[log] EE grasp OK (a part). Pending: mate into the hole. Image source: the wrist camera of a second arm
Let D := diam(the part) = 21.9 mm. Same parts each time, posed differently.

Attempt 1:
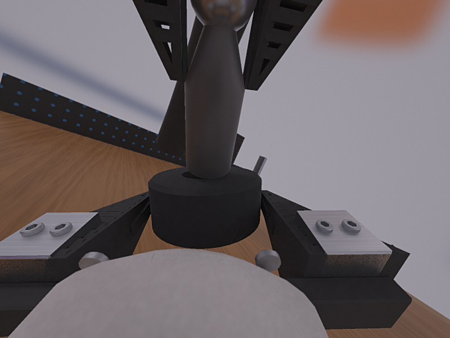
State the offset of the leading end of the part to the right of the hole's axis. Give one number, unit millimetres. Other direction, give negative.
2.6

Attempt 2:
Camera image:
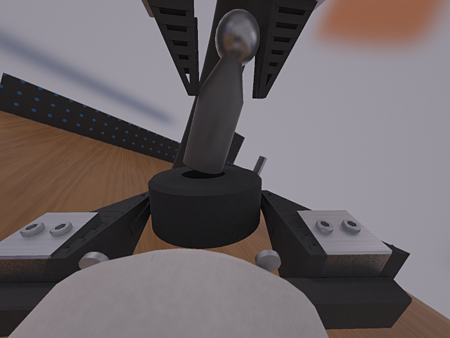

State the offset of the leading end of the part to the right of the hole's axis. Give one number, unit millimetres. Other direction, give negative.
-0.3

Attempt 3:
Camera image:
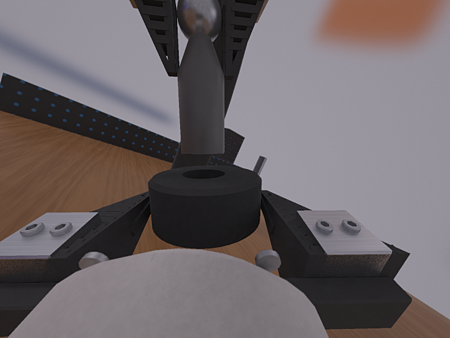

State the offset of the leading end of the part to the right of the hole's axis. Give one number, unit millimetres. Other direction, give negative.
0.0

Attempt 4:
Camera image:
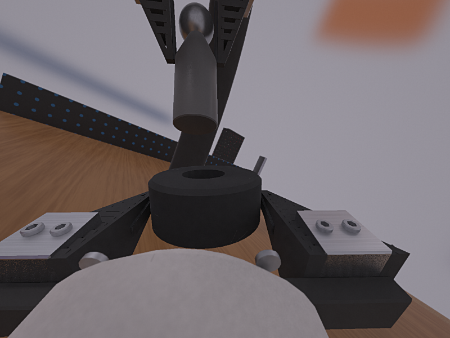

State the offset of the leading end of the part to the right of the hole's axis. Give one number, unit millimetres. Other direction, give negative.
-3.3

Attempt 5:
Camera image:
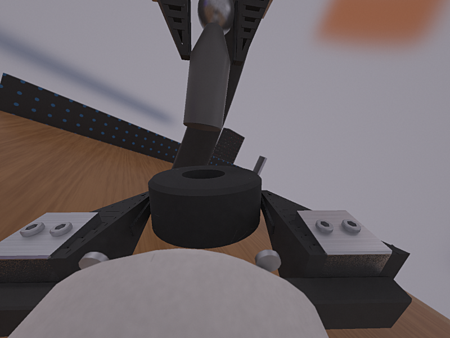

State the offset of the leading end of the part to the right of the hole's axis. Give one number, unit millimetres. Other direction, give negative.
0.1

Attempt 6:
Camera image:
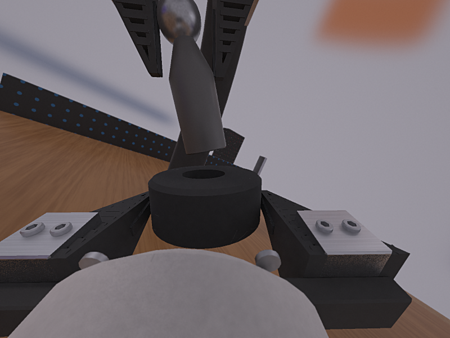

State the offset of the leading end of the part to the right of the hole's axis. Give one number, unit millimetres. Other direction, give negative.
1.8

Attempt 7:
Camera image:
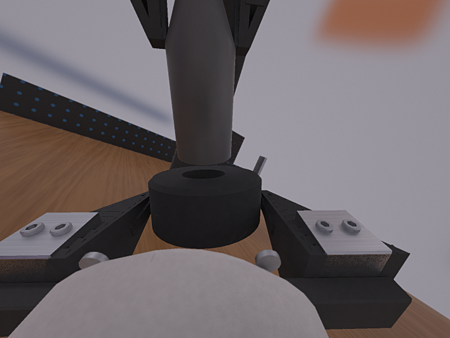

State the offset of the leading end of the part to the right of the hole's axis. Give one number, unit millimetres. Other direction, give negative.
0.7

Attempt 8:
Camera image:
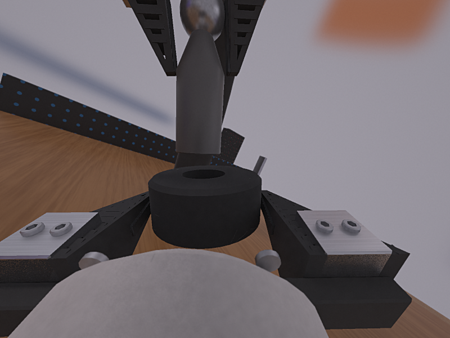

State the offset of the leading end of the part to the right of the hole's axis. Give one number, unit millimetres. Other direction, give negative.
-2.4
